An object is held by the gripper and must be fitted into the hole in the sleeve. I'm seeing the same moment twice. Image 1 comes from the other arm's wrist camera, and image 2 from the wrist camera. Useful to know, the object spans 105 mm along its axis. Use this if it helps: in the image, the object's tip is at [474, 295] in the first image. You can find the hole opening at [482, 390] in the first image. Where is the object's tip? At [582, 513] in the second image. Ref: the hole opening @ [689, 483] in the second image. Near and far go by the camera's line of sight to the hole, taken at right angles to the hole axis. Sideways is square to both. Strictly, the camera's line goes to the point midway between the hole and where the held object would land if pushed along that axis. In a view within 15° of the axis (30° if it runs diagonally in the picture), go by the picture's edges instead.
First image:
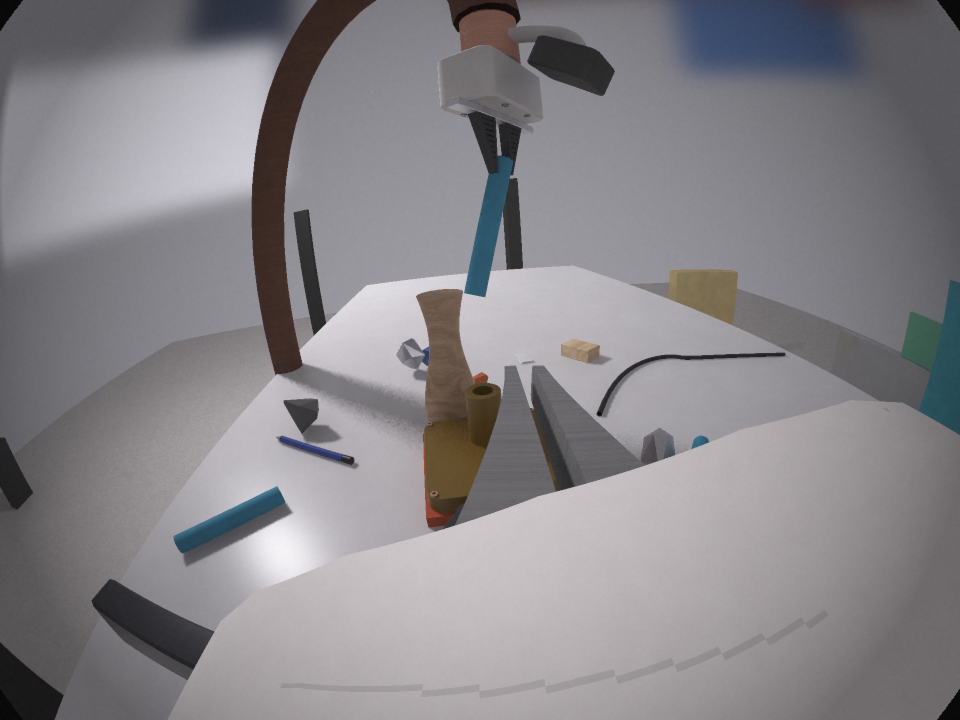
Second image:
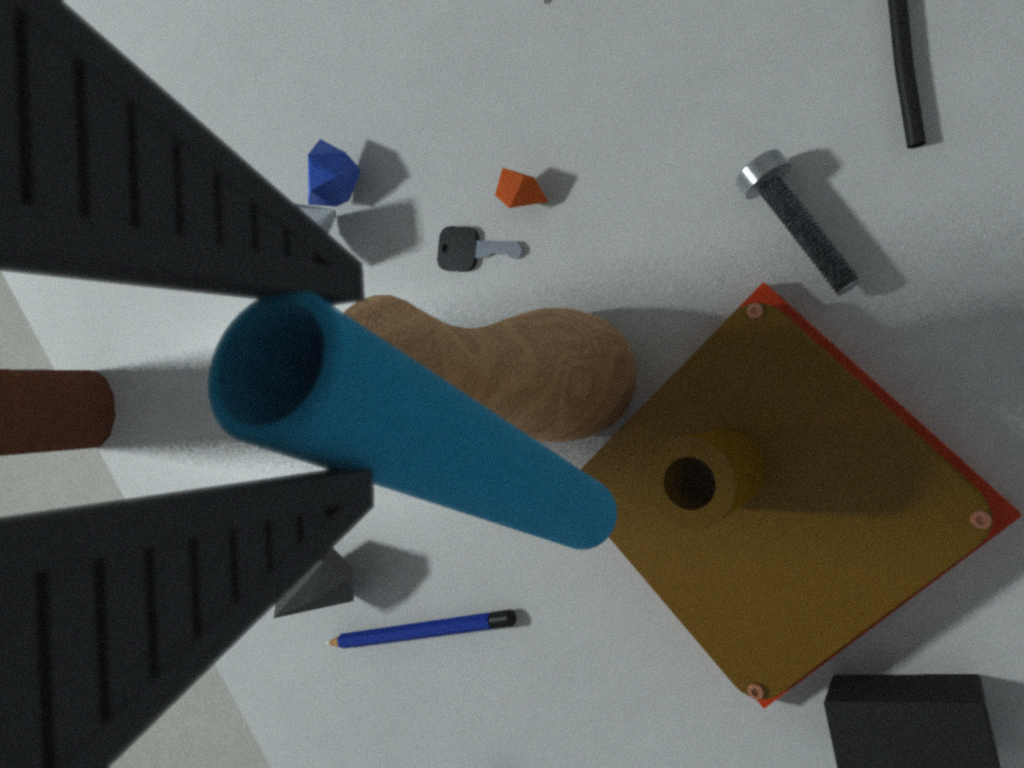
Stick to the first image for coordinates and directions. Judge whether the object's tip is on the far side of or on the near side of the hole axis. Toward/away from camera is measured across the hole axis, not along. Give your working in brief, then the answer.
The first image: leading end at [474, 295], hole at [482, 390]
The second image: leading end at [582, 513], hole at [689, 483]
Let g be the gap along the axis, d the offset away from the first image's camera, and s the offset to the right in the first image
s ≈ -0.3 mm
In the first image it looks 68.7 mm out along the axis: 0.9 g + 0.44 d = 68.7
In the second image it looks -3.3 mm across the axis (down is positive): -0.98 d - 0.2 s = -3.3
Solving: g = 74.7 mm, d = 3.4 mm
Answer: Far side

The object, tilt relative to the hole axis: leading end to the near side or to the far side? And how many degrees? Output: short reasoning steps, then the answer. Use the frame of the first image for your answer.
If it were straight, the object would be seen about 79° from end-on
It's seen about 89° from end-on
Its rear end leans 89 - 79 = 10° to the far side, so its leading end points to the near side
Answer: Near side, 10°
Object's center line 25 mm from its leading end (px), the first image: [481, 261]
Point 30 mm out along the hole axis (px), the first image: [479, 354]
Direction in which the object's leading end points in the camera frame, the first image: [-0.20, 0.96, 0.19]
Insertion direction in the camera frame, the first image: [0.08, 0.93, 0.37]
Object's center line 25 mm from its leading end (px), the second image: [544, 495]
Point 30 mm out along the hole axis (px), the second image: [657, 497]
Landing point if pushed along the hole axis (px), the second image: [681, 475]
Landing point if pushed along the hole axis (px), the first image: [482, 388]

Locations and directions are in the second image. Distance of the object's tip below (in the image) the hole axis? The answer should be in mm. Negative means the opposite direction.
-3.2

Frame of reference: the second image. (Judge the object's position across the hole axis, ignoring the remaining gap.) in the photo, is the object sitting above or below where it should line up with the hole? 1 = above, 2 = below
1

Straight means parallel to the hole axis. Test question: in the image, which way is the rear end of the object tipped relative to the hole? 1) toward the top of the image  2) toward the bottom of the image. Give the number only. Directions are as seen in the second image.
1
